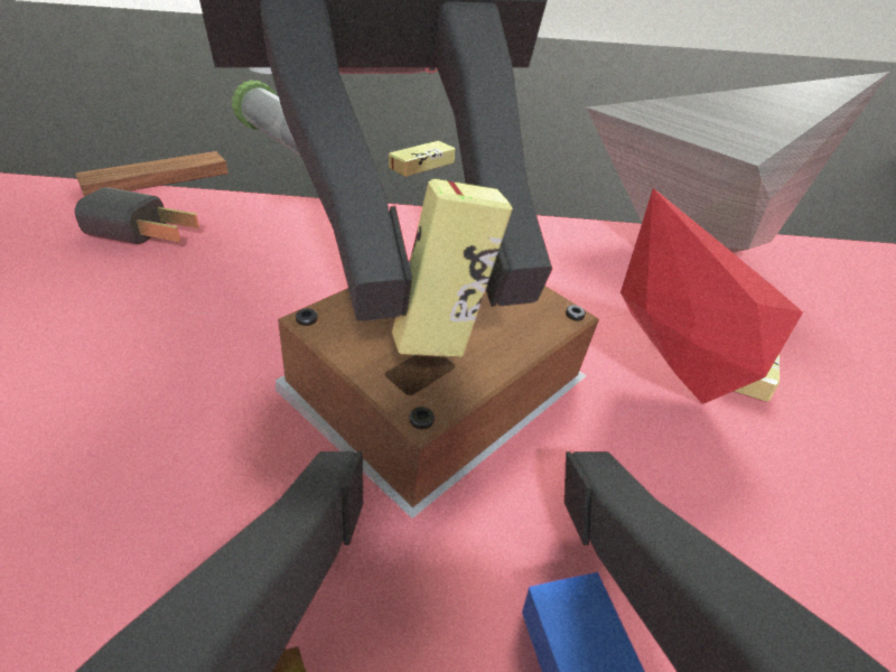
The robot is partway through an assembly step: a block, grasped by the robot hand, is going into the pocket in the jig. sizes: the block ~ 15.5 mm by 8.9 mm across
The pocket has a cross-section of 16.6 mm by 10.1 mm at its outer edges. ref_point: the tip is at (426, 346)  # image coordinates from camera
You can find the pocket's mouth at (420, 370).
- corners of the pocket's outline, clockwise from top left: (382, 374), (430, 345), (457, 366), (409, 397)
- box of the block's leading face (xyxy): [395, 335, 458, 357]
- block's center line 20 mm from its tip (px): (448, 270)
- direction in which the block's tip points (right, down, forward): [-0.25, 0.82, 0.52]
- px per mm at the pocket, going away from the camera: 2.8
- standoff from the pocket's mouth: 12.5 mm
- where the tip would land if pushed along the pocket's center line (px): (422, 383)
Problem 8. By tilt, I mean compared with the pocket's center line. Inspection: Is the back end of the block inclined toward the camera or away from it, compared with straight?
The back end is inclined 9° away from the camera.
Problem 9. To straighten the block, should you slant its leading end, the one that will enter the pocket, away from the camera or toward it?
away
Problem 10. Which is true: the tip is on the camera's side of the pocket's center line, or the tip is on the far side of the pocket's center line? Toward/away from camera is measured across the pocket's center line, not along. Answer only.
camera's side
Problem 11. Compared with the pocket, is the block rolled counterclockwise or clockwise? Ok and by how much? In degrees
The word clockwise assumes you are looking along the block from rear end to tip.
31° clockwise
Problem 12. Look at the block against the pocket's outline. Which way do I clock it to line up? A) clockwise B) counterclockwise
B
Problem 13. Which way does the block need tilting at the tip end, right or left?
Right
